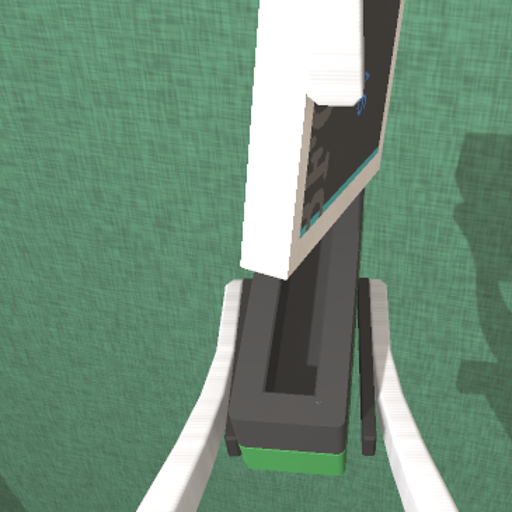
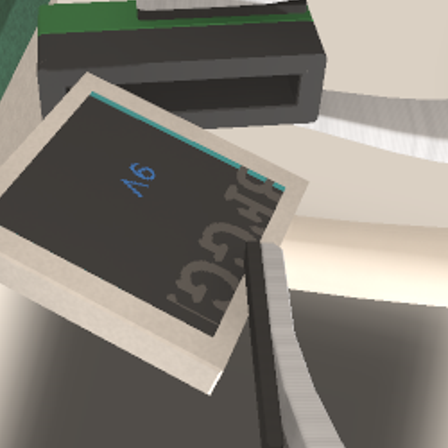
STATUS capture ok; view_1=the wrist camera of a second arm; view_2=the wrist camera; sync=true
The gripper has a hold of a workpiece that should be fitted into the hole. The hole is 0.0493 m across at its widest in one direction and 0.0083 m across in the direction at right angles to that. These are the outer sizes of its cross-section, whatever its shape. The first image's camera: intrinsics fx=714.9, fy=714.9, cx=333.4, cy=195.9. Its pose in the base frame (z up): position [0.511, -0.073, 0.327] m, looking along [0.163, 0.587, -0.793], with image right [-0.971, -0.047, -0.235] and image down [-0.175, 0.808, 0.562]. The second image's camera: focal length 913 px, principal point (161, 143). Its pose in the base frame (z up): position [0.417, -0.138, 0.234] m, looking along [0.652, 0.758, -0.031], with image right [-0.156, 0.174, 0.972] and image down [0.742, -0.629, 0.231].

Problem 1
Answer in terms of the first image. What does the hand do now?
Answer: Tilt the workpiece's rear end 9.4° to the left and 26.8° nearer to the camera, pivoting on its leading end. Turn it 15.2° anticlockwise, as seen from its rear end. Move the workpiece 3.4 mm to the left. Then slide it straight in.

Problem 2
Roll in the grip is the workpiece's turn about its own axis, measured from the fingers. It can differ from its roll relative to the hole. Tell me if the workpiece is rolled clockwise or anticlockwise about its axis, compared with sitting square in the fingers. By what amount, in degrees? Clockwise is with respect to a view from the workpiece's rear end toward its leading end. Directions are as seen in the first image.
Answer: Clockwise, 16.1°

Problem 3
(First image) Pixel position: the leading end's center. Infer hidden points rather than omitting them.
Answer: (321, 211)

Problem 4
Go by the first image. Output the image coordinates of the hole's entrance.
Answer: (305, 266)

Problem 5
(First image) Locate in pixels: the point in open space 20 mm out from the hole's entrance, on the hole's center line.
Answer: (300, 198)

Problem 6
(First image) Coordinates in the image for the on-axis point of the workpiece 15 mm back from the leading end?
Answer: (331, 126)

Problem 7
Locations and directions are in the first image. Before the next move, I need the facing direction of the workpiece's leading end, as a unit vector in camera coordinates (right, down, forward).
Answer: [-0.12, 0.91, 0.40]

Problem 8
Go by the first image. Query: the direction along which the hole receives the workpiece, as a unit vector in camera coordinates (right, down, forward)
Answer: [0.02, 0.63, 0.78]

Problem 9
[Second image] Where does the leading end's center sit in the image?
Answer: (192, 137)

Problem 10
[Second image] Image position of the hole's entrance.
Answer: (182, 97)

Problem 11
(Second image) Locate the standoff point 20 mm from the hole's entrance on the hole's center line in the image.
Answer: (193, 161)

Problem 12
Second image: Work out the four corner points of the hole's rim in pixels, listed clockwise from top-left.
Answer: (64, 88), (299, 75), (296, 105), (67, 118)

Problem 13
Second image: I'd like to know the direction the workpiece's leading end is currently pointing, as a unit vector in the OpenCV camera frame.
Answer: [0.38, -0.55, 0.74]

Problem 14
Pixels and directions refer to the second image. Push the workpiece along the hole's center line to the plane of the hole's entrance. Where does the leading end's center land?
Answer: (183, 84)

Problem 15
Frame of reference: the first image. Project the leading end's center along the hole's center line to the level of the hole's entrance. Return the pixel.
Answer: (324, 267)

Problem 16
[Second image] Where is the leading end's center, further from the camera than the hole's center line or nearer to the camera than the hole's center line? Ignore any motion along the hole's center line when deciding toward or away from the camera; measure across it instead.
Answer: Nearer
